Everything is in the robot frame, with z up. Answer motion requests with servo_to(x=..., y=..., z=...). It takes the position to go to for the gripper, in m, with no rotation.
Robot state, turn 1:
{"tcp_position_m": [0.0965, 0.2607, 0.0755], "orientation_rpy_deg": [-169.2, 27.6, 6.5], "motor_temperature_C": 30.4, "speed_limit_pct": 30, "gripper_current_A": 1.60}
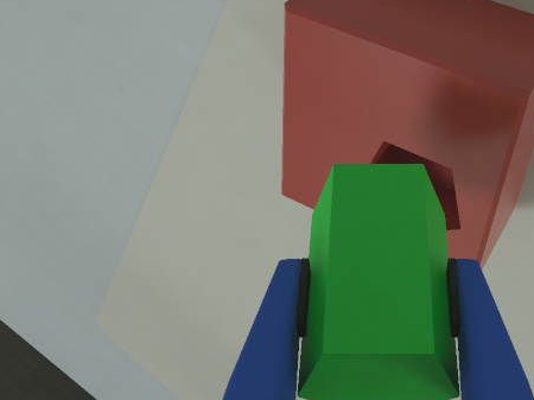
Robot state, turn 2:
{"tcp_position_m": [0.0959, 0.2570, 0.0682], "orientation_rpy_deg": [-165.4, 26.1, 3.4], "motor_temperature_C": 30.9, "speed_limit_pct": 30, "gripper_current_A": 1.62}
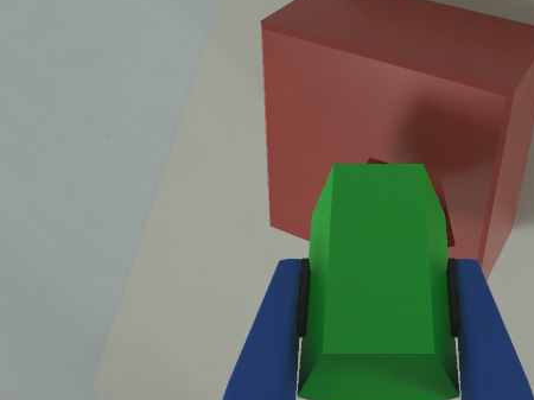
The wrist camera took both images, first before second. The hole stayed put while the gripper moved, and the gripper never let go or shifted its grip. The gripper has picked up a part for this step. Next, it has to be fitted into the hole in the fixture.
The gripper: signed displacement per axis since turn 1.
[-0.0006, -0.0037, -0.0073]
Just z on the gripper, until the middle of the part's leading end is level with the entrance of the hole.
servo_to(x=0.0959, y=0.2570, z=0.0511)
